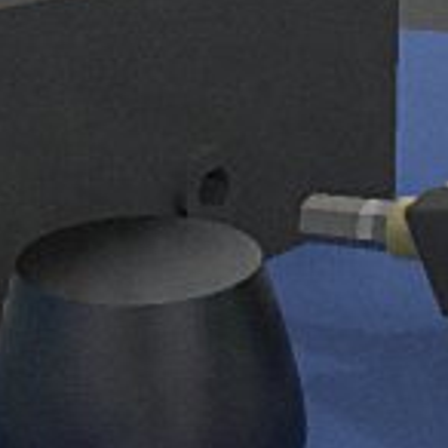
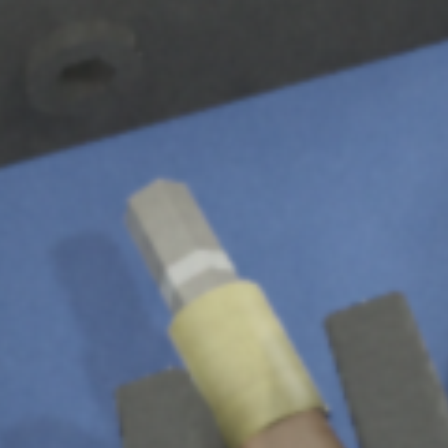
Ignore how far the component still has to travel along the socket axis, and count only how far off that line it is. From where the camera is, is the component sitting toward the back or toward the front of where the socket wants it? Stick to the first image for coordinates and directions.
back

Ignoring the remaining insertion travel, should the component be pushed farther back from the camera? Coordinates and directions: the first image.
No.

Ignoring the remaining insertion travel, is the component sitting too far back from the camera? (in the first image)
Yes.

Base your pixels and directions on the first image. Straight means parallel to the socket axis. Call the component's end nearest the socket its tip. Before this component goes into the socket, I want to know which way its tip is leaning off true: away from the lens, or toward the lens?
Toward the lens

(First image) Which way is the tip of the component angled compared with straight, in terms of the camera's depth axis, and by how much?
Toward the camera, 7°

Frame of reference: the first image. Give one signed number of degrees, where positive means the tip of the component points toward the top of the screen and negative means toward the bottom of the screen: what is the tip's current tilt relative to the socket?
-8

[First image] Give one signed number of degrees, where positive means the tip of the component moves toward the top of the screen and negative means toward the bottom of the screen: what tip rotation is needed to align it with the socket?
8

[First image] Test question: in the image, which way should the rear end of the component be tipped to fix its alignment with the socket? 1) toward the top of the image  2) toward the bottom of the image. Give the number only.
2

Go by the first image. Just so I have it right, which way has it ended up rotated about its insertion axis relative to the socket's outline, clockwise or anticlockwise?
Anticlockwise
